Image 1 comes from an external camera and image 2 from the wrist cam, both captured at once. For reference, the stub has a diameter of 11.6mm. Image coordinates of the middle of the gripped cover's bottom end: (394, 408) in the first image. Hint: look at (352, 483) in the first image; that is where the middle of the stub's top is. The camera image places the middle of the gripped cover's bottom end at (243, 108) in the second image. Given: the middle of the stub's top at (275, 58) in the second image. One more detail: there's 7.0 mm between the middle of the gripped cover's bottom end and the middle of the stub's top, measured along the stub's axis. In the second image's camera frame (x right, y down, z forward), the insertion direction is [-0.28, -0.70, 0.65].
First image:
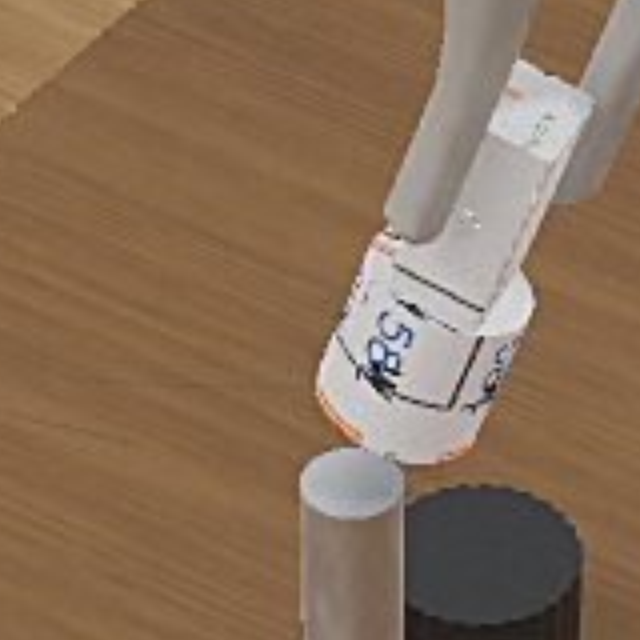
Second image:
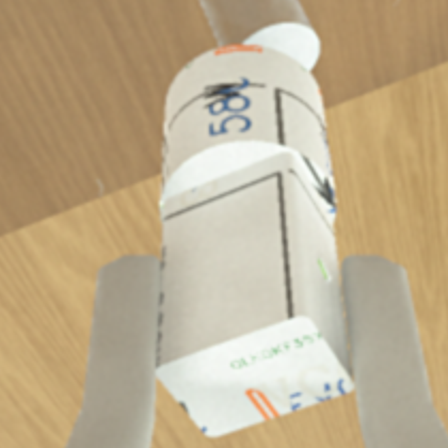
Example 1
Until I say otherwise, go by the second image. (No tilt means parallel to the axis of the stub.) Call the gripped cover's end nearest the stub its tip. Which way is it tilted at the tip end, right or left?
right
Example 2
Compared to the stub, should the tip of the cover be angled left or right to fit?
Left.
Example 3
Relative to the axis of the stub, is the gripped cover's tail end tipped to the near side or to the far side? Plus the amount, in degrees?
15.7 degrees to the near side
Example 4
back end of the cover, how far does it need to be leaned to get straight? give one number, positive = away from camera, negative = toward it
+15.7°
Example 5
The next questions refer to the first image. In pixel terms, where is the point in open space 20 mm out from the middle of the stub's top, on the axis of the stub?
(350, 342)
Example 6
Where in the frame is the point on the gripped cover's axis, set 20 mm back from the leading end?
(456, 266)
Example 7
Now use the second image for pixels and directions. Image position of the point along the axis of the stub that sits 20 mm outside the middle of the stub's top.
(332, 177)
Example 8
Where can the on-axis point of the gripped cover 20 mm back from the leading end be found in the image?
(248, 220)
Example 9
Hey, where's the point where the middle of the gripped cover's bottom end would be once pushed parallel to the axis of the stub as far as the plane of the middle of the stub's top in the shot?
(226, 69)
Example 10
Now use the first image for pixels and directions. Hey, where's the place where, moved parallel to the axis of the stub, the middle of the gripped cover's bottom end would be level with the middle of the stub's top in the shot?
(394, 456)
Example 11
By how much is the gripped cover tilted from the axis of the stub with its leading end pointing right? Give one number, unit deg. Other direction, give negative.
-19.3
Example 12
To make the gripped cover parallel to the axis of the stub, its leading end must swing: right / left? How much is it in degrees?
19.3 degrees right
